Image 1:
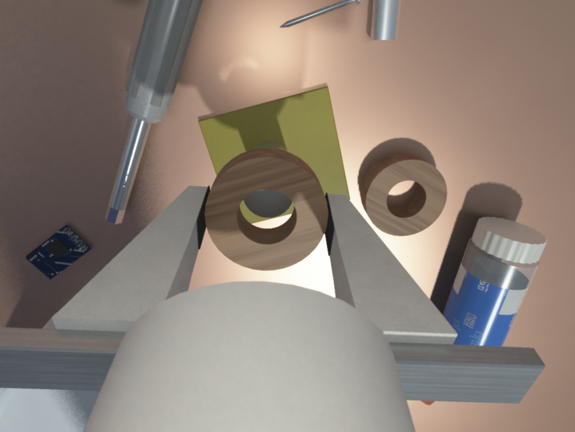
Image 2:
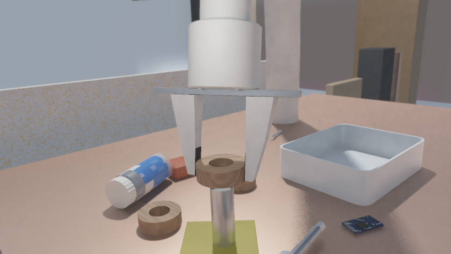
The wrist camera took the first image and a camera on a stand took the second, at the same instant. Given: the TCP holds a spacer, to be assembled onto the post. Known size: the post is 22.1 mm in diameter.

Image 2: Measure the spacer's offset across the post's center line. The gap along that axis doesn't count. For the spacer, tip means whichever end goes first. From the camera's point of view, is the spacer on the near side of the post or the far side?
The far side.

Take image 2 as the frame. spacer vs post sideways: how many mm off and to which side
0.7 mm, right

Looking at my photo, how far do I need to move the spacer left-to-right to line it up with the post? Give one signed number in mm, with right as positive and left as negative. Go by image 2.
-0.7 mm

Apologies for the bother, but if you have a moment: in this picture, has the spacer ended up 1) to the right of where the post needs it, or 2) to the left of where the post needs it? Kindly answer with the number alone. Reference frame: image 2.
1
